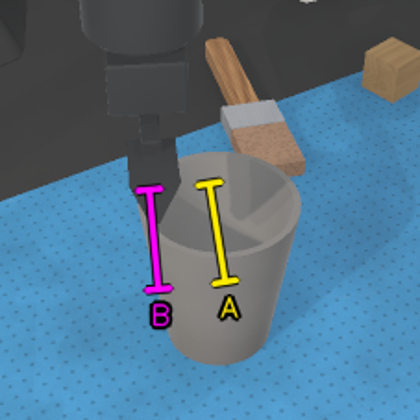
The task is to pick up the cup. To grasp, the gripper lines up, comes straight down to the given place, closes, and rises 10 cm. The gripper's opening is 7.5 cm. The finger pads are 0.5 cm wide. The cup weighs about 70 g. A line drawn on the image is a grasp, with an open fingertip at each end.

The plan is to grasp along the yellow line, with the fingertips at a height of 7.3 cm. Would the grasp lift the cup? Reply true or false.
false
